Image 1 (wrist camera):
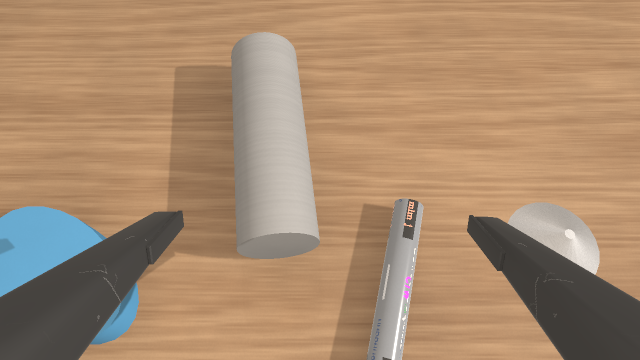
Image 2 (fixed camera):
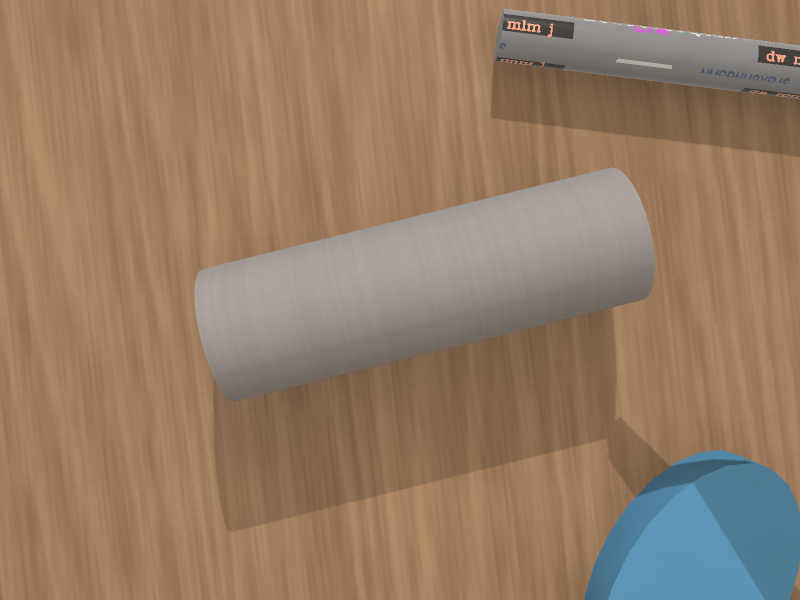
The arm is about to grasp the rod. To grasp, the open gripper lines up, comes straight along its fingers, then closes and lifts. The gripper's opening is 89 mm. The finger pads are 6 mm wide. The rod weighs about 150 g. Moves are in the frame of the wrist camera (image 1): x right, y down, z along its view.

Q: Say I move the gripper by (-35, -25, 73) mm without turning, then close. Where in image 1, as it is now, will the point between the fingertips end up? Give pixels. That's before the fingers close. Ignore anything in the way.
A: (254, 155)

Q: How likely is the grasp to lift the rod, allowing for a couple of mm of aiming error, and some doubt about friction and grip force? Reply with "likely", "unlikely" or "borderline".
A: unlikely

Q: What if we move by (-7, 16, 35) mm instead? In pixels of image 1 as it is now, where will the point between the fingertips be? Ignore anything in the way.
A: (307, 251)

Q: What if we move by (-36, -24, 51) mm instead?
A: (241, 154)

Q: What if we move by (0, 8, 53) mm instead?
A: (323, 225)

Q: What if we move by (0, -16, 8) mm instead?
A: (324, 169)

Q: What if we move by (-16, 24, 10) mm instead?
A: (277, 289)

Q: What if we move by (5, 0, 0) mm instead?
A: (340, 220)

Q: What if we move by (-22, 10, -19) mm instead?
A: (241, 265)

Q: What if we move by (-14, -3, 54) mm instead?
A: (293, 202)
